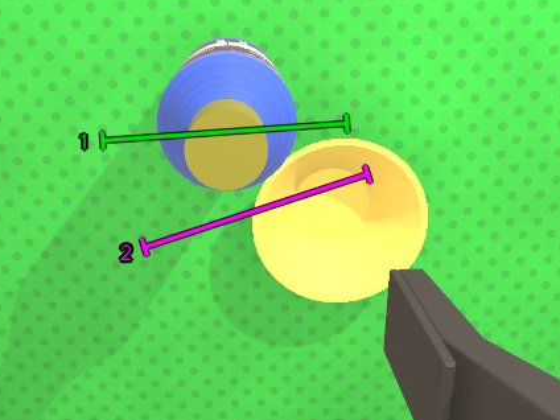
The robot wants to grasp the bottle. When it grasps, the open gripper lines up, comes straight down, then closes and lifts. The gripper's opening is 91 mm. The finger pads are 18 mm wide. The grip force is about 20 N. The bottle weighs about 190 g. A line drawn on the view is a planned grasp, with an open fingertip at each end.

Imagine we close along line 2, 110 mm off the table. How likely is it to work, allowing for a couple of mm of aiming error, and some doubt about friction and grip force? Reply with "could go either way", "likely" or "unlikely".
unlikely
